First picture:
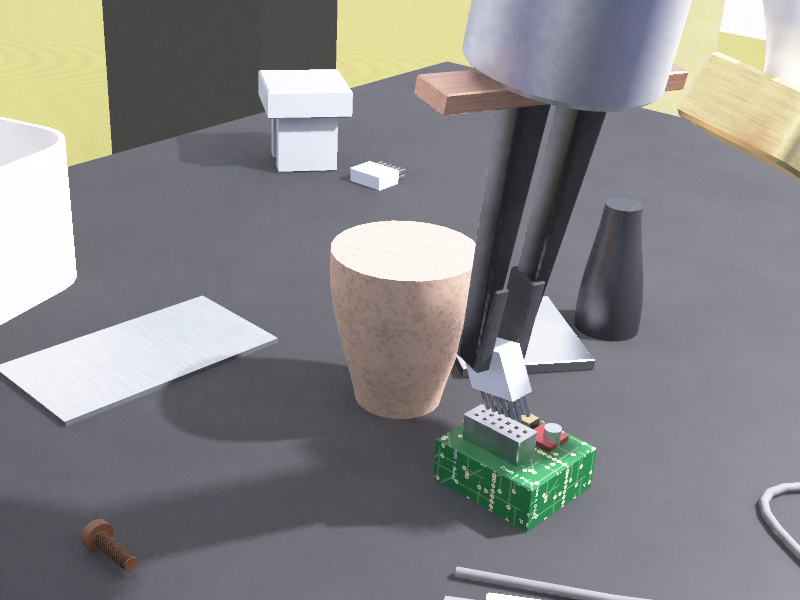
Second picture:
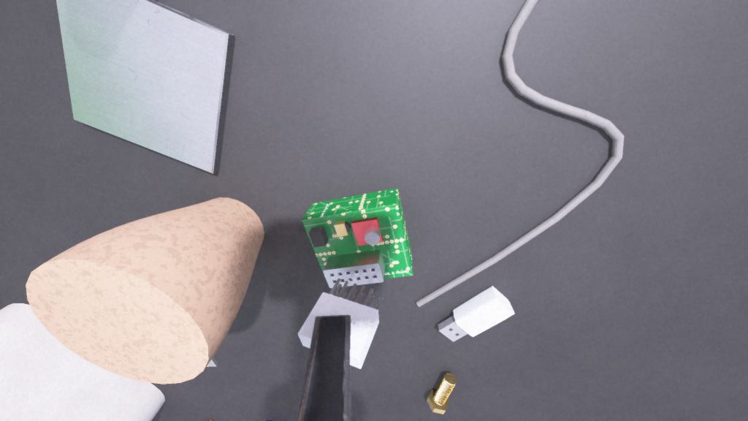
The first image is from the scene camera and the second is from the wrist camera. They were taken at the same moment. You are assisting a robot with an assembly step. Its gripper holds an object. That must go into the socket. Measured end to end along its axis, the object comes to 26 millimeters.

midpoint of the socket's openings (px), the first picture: (500, 422)
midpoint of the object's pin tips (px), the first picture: (507, 412)
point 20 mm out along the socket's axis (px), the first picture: (505, 370)
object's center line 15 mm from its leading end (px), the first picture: (496, 371)
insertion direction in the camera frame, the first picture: [-0.05, 0.90, 0.44]
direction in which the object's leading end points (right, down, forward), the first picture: [0.27, 0.91, 0.31]
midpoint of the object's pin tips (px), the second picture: (360, 288)
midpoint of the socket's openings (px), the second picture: (353, 276)
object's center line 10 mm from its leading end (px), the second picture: (349, 310)
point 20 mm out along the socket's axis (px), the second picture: (344, 315)
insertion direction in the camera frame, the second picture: [0.09, -0.46, 0.88]
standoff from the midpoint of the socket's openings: 6.1 mm
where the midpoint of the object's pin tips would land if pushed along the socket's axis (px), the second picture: (362, 277)
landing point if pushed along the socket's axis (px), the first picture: (506, 428)

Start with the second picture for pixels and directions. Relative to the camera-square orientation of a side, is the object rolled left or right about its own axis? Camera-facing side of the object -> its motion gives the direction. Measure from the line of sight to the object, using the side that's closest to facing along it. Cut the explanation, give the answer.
left

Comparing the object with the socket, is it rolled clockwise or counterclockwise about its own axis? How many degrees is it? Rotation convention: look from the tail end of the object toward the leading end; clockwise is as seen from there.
13° clockwise

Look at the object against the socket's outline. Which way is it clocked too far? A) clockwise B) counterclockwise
A

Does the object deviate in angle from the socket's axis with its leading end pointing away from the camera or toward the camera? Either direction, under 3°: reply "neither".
toward

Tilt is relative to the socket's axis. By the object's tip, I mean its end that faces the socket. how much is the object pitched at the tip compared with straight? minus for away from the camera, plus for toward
+15°

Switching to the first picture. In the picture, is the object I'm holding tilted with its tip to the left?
No

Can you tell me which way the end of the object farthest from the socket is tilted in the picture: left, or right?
Left
